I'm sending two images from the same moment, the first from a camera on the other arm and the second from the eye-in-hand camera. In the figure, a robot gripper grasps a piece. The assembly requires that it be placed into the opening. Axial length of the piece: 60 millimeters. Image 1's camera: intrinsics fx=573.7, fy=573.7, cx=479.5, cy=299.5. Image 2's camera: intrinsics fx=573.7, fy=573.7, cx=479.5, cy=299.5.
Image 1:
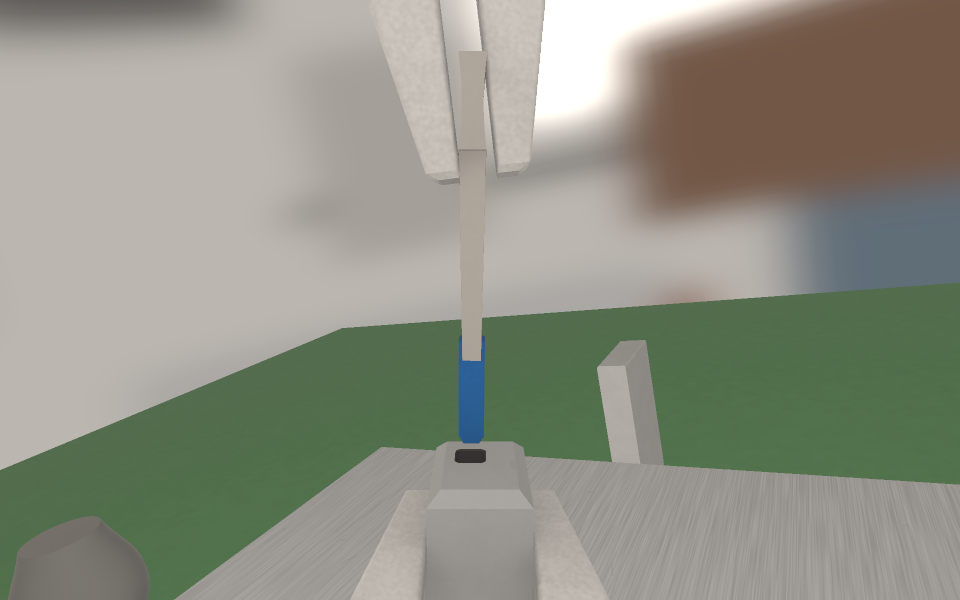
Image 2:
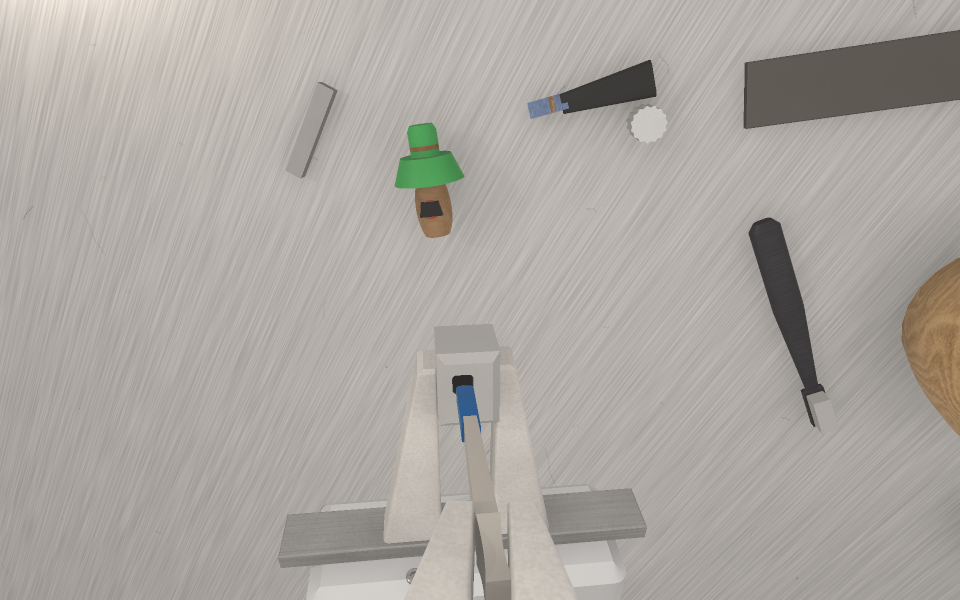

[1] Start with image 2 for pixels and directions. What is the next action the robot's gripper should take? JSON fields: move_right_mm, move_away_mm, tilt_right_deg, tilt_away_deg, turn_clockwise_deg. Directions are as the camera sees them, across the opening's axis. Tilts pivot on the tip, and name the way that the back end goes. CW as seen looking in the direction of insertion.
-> {"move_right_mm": -0.2, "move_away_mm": 0.0, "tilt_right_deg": 0, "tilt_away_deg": 0, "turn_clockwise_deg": 0}
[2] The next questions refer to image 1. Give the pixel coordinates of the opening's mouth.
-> (470, 455)
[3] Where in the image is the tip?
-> (471, 440)
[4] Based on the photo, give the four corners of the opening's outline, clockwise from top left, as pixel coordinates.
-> (456, 449), (484, 449), (484, 462), (455, 462)
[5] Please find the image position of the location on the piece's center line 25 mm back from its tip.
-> (472, 293)
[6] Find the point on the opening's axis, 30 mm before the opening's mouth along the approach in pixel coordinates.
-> (469, 279)
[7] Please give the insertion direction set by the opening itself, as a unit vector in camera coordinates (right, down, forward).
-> [0.00, 0.98, 0.18]
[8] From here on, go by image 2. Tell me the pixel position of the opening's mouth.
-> (462, 384)
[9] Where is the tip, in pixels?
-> (464, 390)
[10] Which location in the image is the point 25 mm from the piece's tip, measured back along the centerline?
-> (474, 455)
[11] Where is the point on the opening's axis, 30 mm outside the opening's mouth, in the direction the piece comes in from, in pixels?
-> (474, 462)
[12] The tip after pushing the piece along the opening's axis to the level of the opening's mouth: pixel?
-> (463, 384)
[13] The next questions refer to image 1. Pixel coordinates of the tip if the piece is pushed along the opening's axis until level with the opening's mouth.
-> (471, 455)
